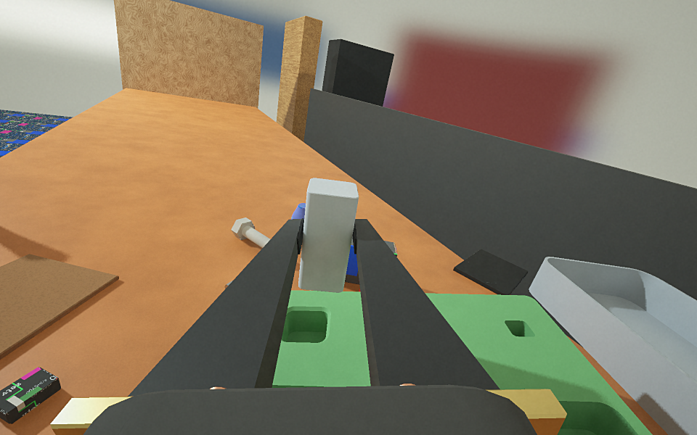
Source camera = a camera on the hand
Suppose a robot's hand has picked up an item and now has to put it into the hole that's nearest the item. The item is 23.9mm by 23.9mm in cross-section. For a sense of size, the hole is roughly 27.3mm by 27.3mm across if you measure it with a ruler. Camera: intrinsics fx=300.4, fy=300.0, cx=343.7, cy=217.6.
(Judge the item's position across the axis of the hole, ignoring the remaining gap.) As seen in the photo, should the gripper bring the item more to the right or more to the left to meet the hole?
It should bring it more to the left.
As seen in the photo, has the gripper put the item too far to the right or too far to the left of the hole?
It has put it too far to the right.
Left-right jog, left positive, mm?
10.7 mm
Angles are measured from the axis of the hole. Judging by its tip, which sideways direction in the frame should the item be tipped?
Right
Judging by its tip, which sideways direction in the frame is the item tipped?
Left
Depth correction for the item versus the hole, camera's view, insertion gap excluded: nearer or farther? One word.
farther
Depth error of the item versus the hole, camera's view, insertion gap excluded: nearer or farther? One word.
nearer
